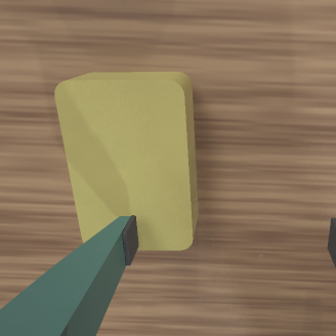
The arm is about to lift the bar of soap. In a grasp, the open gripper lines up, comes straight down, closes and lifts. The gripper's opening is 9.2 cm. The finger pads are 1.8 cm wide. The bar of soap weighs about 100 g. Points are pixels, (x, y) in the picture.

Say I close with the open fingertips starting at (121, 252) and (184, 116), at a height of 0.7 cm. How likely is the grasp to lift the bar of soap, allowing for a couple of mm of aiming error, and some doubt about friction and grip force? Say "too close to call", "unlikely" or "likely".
unlikely
